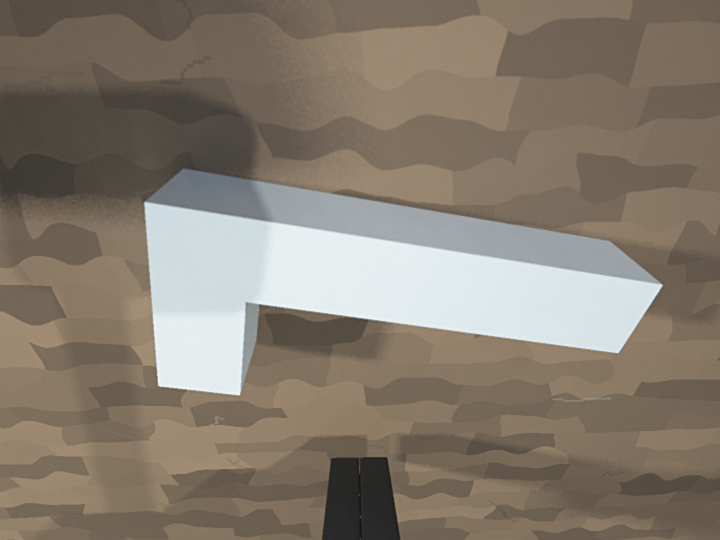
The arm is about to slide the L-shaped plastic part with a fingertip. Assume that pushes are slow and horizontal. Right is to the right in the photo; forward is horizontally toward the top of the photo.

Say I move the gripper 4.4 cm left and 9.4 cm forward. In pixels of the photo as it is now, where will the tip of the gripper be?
(116, 157)

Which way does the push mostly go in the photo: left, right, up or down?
up

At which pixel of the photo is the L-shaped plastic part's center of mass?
(362, 274)

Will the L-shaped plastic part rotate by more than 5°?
Yes.

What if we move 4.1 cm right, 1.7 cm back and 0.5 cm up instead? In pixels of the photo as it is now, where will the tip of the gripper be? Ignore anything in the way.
(491, 516)
